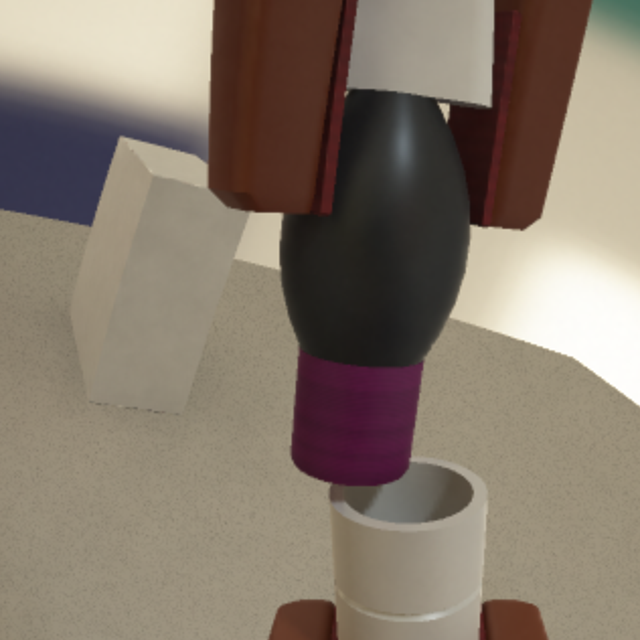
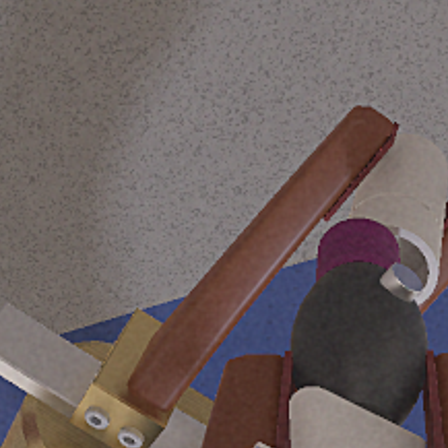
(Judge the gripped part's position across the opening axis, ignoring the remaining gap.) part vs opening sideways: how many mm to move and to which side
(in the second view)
4.2 mm, right
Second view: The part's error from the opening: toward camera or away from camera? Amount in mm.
Toward camera, 3.4 mm.
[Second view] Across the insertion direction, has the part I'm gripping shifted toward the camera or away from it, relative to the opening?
It has shifted toward the camera.
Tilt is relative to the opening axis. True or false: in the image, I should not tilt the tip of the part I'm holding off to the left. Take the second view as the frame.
True
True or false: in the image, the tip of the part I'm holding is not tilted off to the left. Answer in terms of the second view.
False
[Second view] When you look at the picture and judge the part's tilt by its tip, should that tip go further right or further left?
The tip should go further right.
